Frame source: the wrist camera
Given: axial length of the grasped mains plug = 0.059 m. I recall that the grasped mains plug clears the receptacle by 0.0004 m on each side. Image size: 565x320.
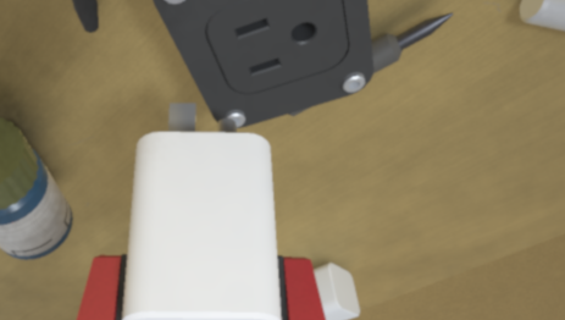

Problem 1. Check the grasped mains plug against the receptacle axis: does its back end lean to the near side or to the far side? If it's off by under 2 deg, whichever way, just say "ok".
Near side

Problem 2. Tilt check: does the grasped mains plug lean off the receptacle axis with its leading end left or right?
Right

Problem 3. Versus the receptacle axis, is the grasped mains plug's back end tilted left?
Yes

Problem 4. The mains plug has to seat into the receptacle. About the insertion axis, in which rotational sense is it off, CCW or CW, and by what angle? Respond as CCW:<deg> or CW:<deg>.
CW:20

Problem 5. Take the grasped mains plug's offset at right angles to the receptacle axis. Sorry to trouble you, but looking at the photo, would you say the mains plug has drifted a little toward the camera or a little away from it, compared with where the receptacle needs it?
away

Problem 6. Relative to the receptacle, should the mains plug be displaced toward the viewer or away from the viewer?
Toward the viewer

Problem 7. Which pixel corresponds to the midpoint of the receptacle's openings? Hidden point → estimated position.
[279, 41]

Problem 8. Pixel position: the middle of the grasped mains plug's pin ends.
[203, 123]

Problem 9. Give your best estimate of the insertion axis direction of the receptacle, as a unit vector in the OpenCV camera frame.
[-0.10, -0.91, 0.41]

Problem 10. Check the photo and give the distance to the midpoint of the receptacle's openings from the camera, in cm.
14.2 cm

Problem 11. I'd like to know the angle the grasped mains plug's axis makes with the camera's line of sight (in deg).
47

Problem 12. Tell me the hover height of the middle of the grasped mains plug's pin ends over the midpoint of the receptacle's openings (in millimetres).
10.2

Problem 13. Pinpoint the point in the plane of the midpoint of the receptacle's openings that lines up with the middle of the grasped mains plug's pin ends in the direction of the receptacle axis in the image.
[200, 92]

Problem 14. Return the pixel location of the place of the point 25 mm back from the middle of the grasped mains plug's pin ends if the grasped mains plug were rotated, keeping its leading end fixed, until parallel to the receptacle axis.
[213, 207]

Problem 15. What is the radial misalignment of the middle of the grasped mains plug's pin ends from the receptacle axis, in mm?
24.2
